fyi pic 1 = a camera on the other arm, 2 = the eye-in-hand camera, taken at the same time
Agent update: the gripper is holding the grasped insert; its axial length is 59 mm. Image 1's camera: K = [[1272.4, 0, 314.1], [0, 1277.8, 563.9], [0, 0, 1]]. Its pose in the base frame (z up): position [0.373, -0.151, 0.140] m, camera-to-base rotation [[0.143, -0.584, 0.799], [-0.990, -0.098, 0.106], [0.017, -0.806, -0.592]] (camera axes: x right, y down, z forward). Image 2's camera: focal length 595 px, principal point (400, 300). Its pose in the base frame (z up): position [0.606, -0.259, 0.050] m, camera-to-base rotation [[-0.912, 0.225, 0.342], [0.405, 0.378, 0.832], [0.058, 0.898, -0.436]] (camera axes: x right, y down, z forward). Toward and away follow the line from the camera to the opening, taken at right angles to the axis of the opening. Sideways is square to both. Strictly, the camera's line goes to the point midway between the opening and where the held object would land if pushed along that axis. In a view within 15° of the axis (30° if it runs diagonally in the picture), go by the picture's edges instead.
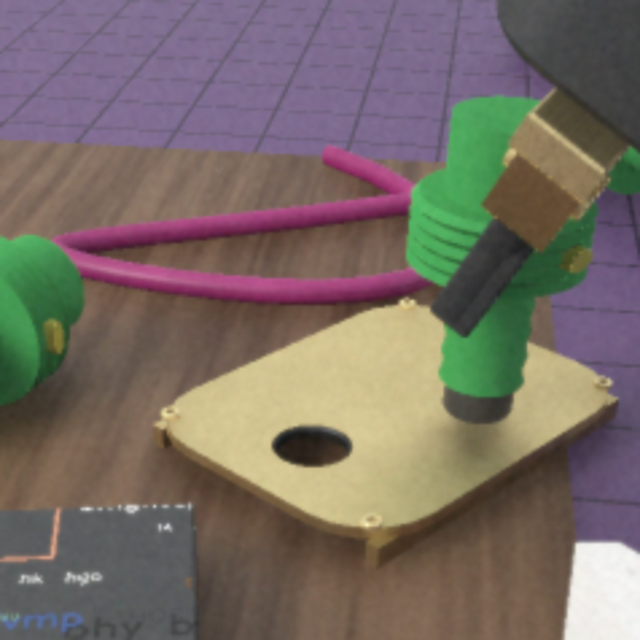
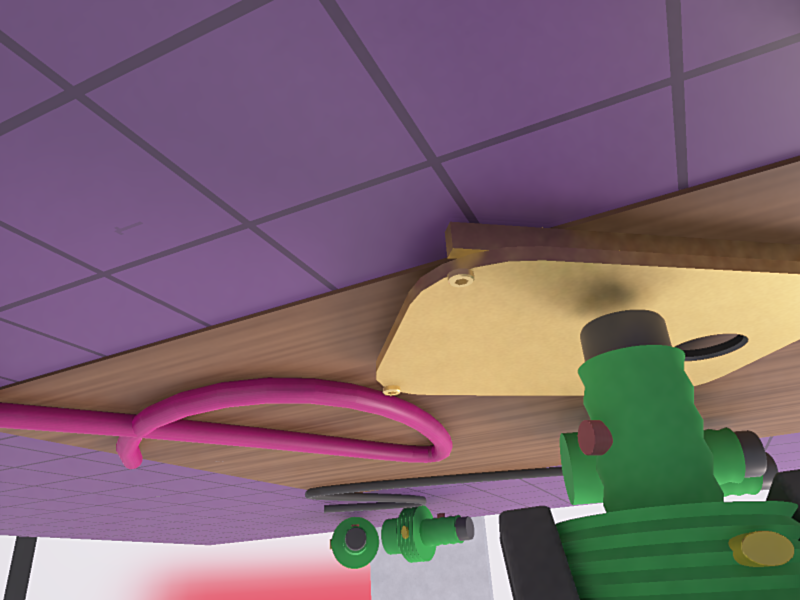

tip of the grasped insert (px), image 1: (476, 407)
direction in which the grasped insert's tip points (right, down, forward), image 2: [-0.04, -0.89, 0.45]
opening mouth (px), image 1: (312, 445)
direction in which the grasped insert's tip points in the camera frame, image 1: [-0.04, 0.81, 0.59]
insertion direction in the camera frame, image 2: [-0.06, -0.90, 0.44]
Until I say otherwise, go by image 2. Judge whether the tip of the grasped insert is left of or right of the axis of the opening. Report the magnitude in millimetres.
13.7 mm left
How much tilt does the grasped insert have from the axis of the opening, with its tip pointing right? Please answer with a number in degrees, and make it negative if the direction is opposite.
0
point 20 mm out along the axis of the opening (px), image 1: (313, 355)
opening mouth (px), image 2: (706, 348)
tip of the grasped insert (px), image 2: (620, 326)
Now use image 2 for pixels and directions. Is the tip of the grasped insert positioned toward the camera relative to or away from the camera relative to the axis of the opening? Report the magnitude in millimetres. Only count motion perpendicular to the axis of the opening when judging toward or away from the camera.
32.9 mm toward
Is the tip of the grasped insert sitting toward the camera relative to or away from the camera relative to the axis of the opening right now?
toward
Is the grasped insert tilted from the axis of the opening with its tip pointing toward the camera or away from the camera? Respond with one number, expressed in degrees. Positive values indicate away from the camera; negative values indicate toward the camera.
1
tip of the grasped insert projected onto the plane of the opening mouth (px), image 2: (616, 309)
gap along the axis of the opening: 3.3 mm
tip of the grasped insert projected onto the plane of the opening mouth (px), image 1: (475, 421)
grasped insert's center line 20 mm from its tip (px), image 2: (647, 439)
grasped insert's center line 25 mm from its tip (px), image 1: (491, 294)
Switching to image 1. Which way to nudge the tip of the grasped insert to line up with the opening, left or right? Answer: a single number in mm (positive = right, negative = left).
-33.0
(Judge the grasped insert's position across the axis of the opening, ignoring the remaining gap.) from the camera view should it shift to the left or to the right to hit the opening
to the left
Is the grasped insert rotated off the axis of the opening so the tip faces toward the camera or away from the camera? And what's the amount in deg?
0°
